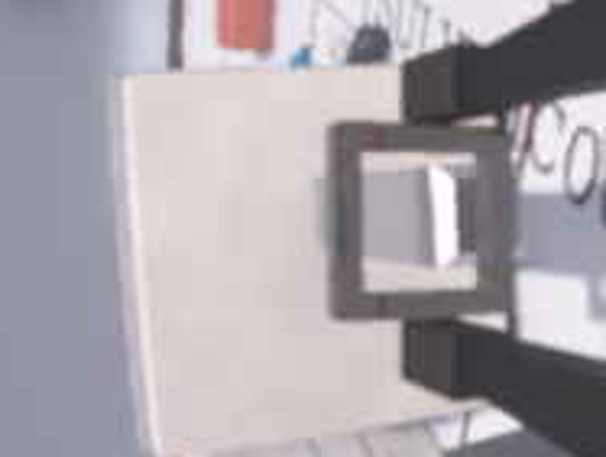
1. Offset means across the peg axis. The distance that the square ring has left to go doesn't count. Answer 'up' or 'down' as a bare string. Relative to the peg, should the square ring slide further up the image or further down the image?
up
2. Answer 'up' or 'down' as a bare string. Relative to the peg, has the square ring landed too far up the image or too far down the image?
down
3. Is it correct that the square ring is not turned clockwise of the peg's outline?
No
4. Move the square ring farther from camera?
Yes
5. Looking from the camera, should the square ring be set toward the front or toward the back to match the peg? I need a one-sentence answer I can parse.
It should be set toward the back.
